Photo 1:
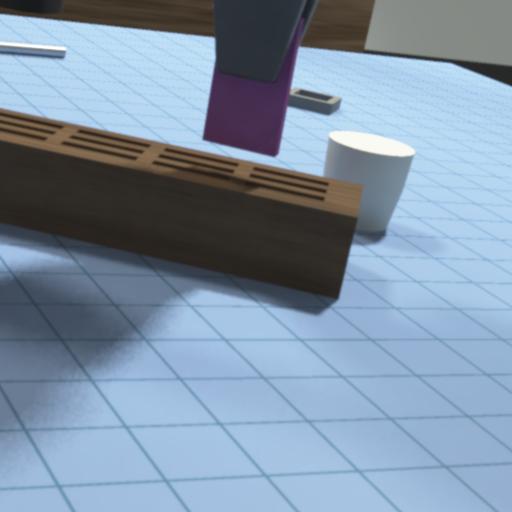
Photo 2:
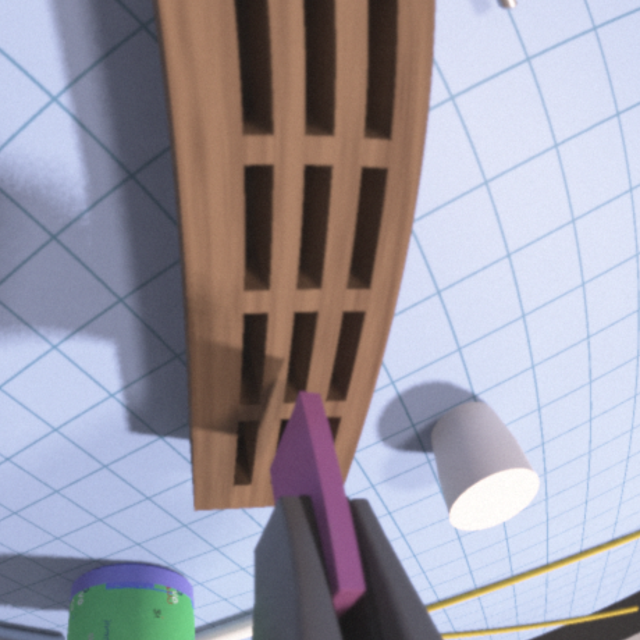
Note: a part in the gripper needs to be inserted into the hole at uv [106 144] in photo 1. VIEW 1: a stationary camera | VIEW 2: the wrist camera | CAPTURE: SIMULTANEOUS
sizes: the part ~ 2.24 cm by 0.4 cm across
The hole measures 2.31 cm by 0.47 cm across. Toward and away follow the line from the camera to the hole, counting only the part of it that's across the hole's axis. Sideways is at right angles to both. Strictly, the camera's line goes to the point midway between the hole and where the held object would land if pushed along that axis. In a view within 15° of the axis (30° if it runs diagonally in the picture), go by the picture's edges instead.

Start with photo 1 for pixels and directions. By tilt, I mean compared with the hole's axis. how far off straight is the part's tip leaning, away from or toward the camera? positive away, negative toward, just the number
+2°
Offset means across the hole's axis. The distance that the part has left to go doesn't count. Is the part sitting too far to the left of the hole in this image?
No
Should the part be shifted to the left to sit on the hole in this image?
Yes
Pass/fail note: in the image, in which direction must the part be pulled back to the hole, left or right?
Left
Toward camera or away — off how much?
7.3 mm toward the camera.
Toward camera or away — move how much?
7.3 mm away from the camera.
